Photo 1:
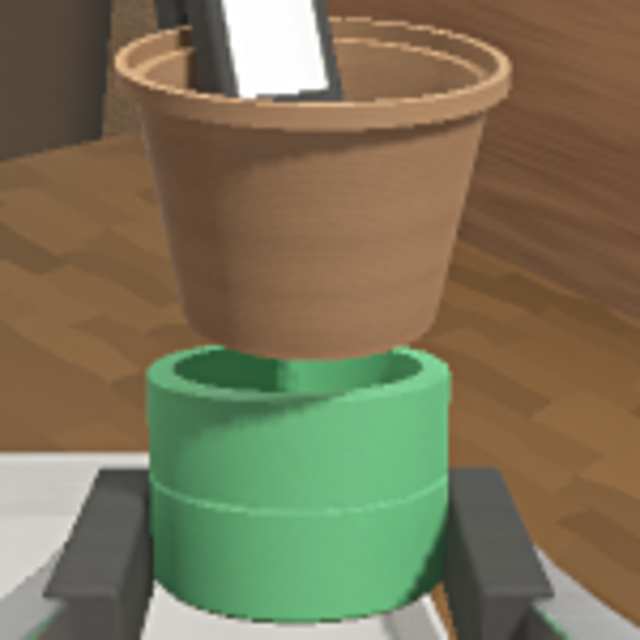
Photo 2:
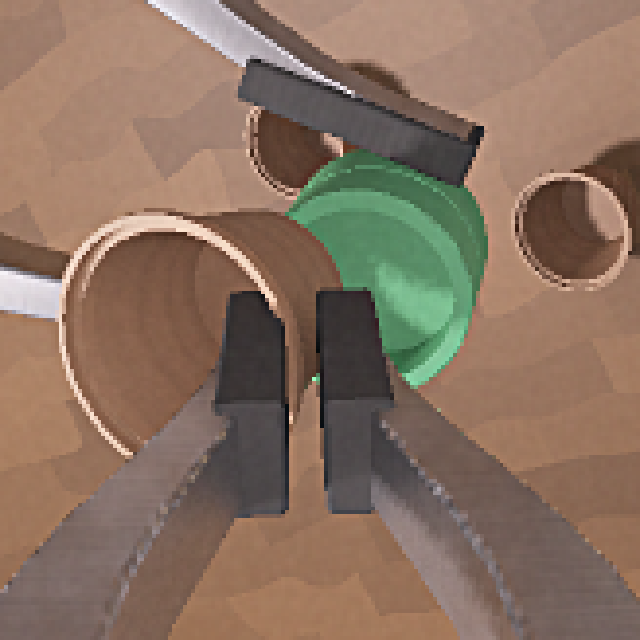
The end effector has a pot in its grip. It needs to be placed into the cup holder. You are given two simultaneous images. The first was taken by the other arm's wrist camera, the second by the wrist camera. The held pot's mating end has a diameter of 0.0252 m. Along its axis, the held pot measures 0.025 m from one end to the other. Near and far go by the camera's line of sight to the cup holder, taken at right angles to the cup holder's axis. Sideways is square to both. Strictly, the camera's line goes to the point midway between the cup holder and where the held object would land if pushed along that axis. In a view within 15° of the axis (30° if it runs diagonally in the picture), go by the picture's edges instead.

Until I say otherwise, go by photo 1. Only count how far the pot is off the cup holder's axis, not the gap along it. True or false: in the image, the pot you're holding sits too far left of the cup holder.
False
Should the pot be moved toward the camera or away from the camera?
away from the camera
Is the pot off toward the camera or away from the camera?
toward the camera
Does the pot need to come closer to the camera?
No.
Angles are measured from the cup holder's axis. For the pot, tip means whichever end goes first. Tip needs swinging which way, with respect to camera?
Toward the camera.
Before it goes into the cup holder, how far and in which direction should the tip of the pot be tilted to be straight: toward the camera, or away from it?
14° toward the camera
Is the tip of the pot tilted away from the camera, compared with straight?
Yes
